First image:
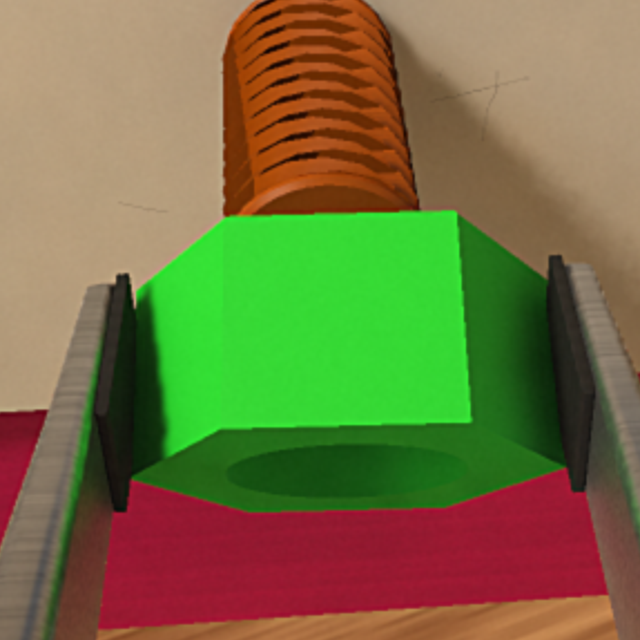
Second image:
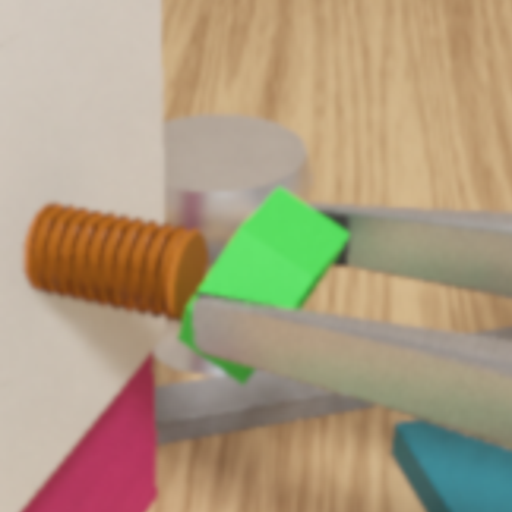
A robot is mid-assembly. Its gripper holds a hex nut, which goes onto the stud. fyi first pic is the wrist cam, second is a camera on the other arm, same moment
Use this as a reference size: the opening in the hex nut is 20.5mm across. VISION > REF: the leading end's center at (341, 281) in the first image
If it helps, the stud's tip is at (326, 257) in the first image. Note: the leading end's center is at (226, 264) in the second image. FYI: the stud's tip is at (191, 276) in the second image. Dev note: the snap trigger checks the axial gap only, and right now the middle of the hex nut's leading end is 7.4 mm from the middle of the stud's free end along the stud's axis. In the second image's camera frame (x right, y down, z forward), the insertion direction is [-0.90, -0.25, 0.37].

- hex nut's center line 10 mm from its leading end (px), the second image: (266, 292)
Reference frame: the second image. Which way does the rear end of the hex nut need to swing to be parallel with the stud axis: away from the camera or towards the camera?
towards
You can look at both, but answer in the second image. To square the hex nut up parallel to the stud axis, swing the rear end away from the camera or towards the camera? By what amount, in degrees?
12 deg towards
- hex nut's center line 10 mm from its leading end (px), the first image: (344, 391)
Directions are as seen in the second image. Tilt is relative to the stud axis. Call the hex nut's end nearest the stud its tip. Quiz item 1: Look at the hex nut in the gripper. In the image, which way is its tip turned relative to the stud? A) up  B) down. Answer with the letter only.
A
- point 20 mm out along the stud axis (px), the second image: (282, 295)
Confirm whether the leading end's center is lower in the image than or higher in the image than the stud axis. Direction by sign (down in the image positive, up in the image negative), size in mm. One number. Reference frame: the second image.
-4
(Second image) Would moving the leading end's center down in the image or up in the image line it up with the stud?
down
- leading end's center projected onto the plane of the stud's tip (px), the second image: (193, 257)
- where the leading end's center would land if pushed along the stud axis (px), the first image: (336, 226)
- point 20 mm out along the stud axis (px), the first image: (340, 420)
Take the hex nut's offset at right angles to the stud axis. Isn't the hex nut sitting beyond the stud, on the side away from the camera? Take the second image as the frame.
No
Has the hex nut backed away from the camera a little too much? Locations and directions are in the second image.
No
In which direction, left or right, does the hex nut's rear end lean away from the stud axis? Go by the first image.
left
